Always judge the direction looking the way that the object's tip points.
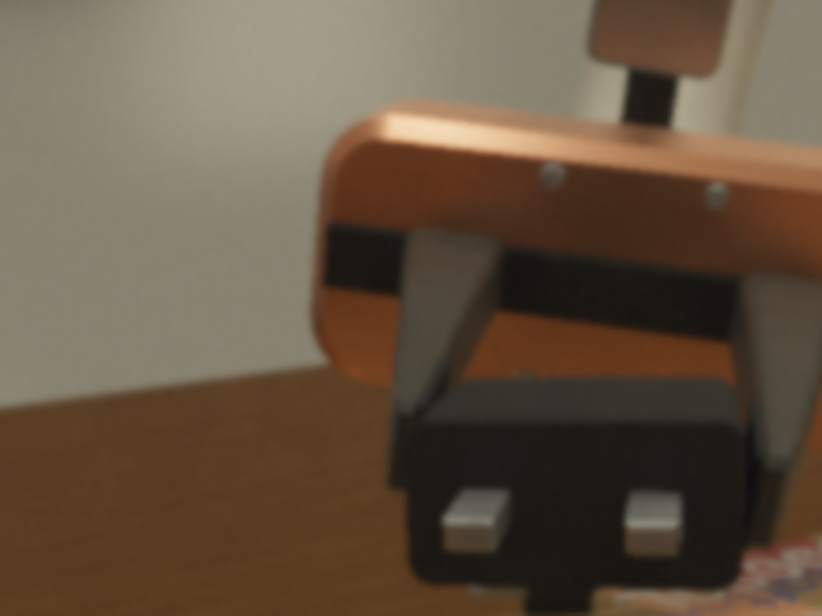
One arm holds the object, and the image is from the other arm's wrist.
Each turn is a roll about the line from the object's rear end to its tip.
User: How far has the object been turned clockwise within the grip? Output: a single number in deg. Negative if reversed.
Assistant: 8.9
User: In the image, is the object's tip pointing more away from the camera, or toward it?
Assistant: toward
